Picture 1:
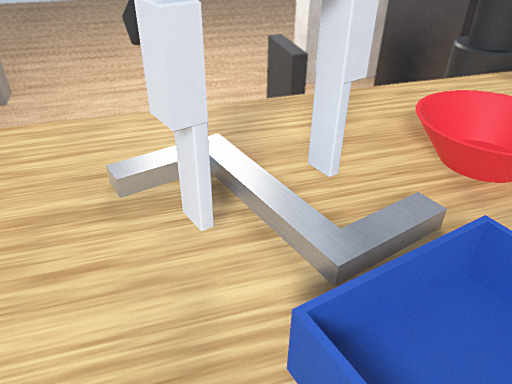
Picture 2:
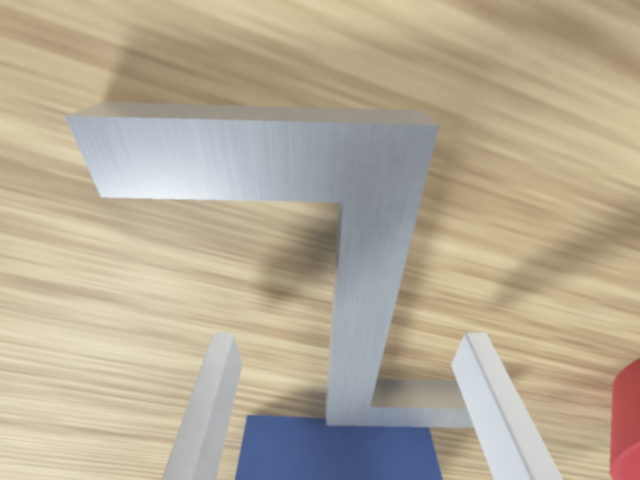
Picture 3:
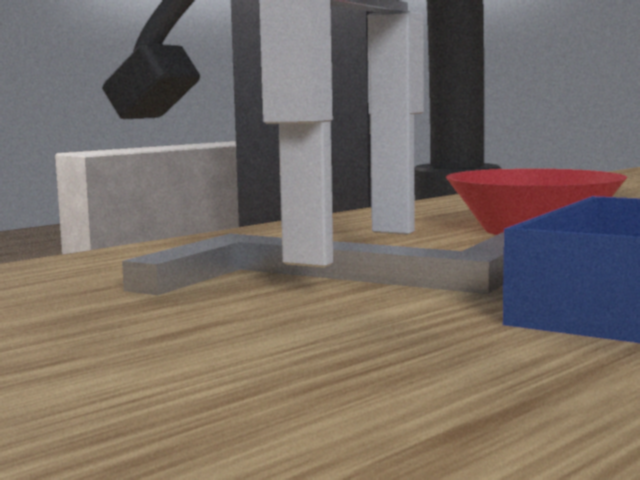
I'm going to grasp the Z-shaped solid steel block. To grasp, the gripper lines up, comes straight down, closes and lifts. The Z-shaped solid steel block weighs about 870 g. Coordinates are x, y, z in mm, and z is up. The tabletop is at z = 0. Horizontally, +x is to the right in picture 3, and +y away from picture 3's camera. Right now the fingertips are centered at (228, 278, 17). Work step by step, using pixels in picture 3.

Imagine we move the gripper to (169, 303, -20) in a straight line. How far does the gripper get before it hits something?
Path of the gripper's tip: (354, 247) to (248, 305)
Height above the table: 17 mm to -20 mm
After 34 mm, a finger hits the table at (359, 260).
Answer: About 34 mm
